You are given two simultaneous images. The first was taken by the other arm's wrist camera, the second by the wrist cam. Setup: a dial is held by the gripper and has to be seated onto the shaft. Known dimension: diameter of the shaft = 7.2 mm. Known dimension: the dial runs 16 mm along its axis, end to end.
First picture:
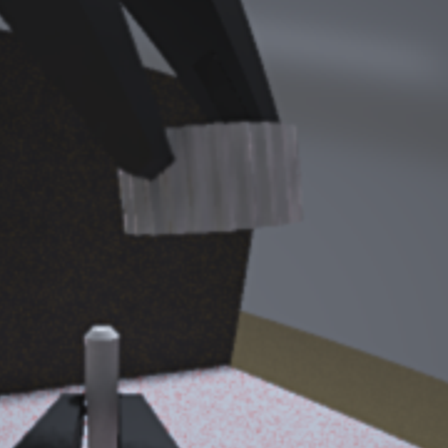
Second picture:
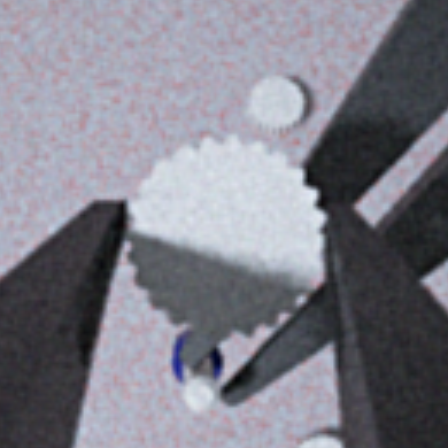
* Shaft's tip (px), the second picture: [203, 395]
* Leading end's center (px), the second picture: [213, 238]
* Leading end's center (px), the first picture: [214, 223]
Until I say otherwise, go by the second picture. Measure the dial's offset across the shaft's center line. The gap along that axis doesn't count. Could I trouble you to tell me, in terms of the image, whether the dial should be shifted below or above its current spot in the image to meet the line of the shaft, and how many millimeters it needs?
Below, 29.6 mm
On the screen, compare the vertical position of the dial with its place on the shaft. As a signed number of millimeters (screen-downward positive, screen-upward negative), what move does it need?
+29.6 mm
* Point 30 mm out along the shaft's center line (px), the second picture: [207, 421]
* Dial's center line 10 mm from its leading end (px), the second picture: [222, 238]
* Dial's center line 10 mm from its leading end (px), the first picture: [208, 165]
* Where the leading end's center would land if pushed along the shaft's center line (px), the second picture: [209, 246]
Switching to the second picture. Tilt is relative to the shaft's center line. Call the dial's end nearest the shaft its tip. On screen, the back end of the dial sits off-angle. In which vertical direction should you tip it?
Up
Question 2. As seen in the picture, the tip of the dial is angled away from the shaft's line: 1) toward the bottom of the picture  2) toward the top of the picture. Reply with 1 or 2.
2
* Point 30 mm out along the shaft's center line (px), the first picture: [100, 187]
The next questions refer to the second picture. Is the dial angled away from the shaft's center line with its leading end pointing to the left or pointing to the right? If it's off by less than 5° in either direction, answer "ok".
Left
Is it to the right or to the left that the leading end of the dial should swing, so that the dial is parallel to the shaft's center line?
Right
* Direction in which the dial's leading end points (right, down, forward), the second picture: [-0.22, 0.04, 0.97]
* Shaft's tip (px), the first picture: [101, 328]
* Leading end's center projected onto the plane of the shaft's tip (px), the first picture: [209, 355]
